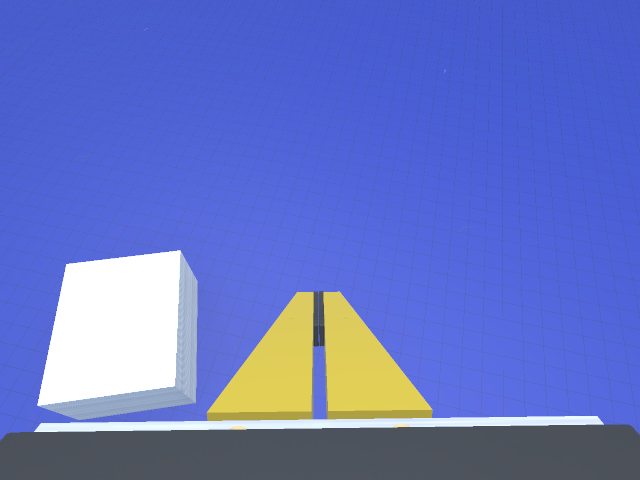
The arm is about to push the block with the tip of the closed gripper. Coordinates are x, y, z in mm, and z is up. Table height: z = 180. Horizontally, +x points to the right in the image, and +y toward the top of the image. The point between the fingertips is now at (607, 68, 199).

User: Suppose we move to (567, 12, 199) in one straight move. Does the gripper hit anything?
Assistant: No
